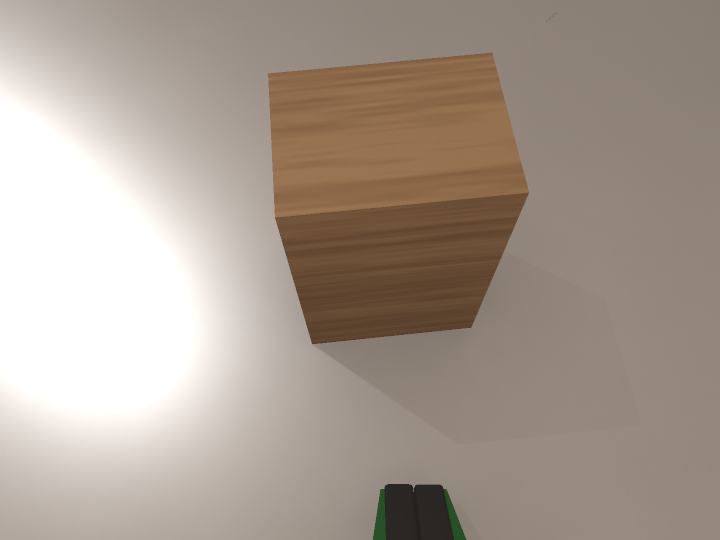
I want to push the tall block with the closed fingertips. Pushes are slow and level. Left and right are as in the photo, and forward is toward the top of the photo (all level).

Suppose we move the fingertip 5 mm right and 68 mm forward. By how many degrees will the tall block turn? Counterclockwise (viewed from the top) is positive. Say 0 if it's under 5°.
28

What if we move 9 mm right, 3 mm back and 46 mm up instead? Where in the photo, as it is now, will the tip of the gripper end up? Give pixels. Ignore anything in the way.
(482, 514)

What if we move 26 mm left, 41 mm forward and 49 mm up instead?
(288, 268)
